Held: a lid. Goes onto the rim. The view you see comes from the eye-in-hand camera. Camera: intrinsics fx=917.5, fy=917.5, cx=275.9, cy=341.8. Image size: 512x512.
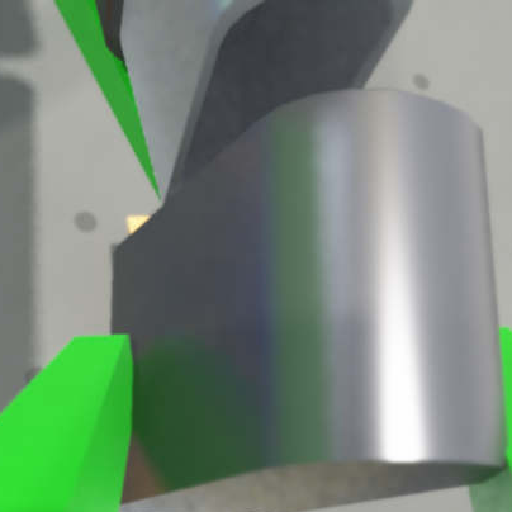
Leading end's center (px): [273, 211]
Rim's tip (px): [269, 121]
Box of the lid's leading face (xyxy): [113, 87, 481, 286]
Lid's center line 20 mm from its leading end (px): [276, 378]
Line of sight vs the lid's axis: 66 deg
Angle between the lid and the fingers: 40 deg
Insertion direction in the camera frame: [-0.26, -0.94, 0.21]
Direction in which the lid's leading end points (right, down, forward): [-0.02, -0.96, 0.27]
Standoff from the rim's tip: 5.2 mm
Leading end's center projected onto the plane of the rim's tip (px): [262, 171]

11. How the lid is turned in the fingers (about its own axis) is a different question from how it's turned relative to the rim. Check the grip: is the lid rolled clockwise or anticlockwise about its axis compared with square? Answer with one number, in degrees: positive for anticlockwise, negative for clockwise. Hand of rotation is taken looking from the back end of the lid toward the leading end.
-32

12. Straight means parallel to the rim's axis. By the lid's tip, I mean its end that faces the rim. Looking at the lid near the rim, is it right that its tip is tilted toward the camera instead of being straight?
No

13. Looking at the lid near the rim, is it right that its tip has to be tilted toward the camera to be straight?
Yes

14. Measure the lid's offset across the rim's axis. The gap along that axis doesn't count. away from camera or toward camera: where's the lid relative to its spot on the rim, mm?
away from camera, 12.2 mm

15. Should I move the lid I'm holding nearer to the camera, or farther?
I should move it nearer.

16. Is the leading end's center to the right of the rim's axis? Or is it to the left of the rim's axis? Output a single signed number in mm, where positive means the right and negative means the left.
-2.2

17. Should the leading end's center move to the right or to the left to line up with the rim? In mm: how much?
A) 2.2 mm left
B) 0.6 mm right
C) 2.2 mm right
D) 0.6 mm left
C

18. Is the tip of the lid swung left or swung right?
It's swung right.

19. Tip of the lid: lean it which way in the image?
Left

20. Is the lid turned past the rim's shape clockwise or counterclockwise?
clockwise

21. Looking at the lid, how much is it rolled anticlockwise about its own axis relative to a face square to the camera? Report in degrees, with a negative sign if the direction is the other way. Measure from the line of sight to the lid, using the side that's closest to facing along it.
-31
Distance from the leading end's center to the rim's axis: 12.4 mm
